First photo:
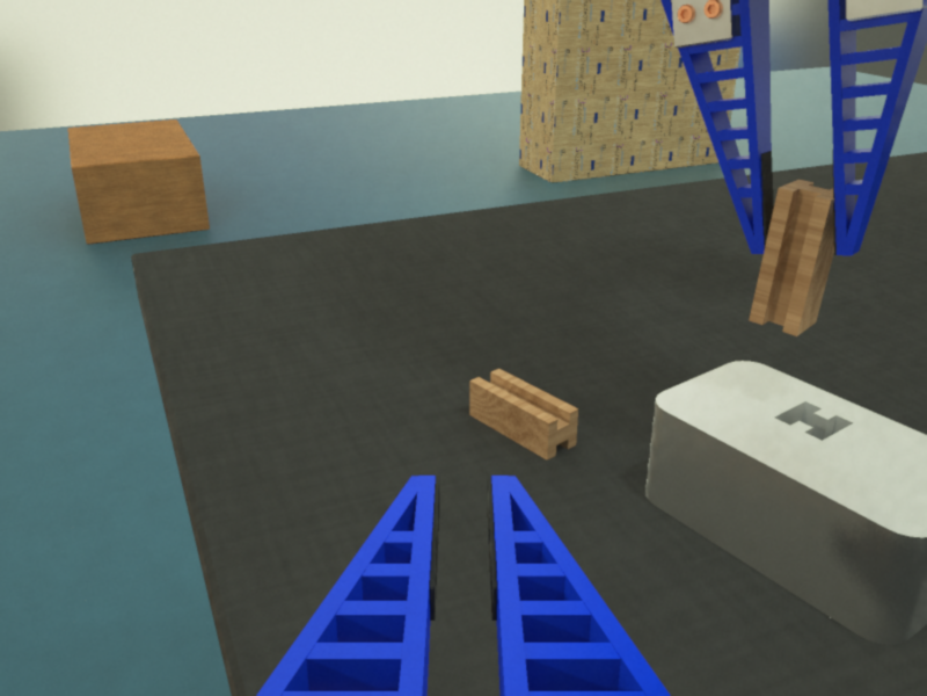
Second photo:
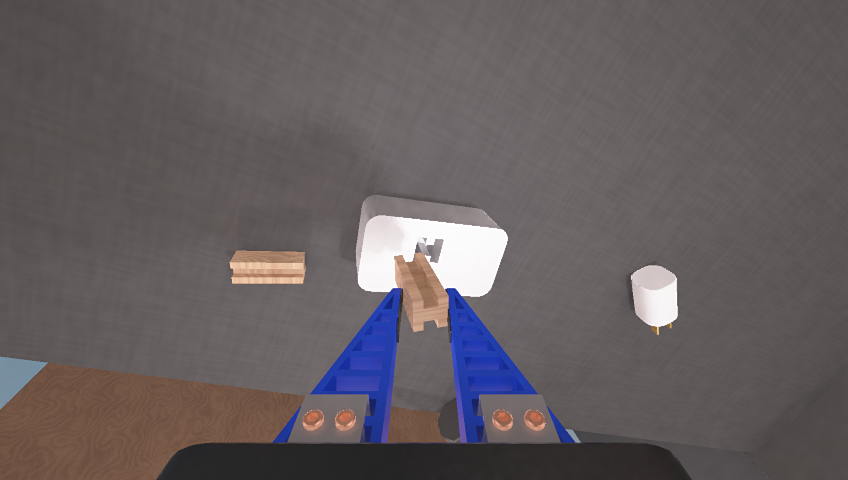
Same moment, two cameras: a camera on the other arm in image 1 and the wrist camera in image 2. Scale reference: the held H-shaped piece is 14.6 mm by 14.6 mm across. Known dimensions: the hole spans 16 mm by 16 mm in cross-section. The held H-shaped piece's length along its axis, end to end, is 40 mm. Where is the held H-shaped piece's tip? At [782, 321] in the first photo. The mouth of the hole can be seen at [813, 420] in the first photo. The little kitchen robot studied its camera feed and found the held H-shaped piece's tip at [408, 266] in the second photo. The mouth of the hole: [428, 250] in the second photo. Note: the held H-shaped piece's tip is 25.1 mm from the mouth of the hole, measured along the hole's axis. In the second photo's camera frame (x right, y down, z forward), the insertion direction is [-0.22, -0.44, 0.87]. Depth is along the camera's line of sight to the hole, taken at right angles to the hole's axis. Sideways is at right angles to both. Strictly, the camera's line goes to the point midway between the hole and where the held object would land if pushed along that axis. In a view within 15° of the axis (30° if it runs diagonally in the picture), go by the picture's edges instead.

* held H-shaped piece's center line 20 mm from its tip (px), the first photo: [797, 257]
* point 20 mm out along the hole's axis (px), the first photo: [825, 359]
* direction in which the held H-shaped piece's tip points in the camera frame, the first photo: [-0.06, 0.90, 0.44]
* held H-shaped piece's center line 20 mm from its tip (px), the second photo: [418, 287]
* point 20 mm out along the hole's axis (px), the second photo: [436, 267]
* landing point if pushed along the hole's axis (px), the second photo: [401, 244]
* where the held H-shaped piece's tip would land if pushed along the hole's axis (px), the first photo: [769, 395]

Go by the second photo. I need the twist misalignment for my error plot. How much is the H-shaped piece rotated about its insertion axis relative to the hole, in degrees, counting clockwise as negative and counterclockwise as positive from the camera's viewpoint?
12.0°

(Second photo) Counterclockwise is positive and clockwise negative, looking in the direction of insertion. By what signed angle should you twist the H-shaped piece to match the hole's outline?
-12.0°

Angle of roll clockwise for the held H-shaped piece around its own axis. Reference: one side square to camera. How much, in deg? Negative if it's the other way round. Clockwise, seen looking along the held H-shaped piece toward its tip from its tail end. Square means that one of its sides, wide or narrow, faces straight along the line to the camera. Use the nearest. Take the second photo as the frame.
20.2

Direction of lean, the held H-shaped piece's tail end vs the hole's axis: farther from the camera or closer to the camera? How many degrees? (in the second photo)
1.5° closer

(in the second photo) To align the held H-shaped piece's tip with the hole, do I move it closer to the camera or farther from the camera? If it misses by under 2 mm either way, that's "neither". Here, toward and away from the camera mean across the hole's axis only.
farther

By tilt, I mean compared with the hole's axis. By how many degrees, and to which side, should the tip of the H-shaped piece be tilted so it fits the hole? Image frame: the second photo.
3.1° to the right

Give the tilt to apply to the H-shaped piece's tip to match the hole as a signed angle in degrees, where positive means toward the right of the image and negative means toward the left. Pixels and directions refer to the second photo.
+3.1°
